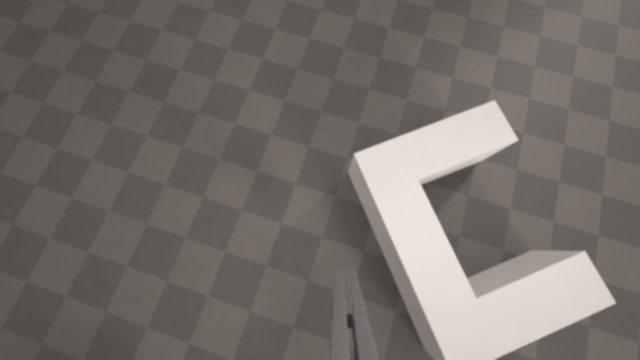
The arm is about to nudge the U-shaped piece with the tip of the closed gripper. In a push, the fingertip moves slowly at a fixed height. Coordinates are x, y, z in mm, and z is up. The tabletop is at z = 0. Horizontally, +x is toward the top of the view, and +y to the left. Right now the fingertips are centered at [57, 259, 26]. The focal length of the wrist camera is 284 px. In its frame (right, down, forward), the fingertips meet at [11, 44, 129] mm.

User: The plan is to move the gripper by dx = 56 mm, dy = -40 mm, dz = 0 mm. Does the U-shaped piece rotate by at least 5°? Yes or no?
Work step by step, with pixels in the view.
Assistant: The push goes from [344, 276] to [422, 157].
In the view, it goes mostly up.
The center of mass is at [446, 231]. Projected to the push's height, it's at [455, 230].
The push's line passes left of the center of mass.
Pushing up, left of the center of mass, turns it clockwise.
Answer: Yes

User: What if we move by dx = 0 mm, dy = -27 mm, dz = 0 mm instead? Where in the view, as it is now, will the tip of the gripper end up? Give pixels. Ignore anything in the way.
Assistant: [405, 276]

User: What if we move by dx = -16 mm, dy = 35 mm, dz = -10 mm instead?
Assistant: [270, 308]
